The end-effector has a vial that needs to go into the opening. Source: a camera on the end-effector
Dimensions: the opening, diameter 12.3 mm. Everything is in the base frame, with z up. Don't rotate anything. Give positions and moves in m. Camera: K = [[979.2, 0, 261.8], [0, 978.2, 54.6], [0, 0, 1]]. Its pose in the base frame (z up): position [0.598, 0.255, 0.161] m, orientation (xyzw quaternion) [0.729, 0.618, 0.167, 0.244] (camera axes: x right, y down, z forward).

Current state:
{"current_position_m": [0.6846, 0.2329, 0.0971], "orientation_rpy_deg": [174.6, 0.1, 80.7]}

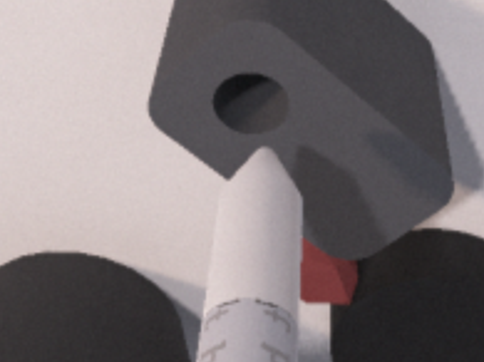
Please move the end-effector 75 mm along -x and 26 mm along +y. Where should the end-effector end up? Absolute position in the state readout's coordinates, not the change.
[0.6096, 0.2589, 0.0971]

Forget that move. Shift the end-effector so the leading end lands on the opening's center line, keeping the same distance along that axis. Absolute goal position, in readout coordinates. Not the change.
[0.6872, 0.2293, 0.0971]
